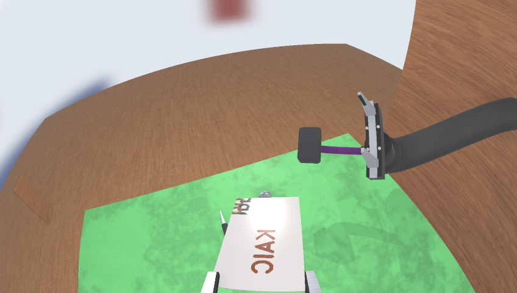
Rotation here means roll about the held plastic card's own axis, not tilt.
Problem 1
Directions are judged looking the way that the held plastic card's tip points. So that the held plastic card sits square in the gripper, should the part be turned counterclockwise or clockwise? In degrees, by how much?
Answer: 5° clockwise

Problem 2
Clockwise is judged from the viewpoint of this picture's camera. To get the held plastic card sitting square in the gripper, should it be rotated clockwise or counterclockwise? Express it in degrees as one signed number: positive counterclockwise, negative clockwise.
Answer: -5

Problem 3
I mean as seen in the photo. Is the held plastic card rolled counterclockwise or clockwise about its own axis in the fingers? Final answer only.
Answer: Counterclockwise

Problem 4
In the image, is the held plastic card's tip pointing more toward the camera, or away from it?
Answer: Away
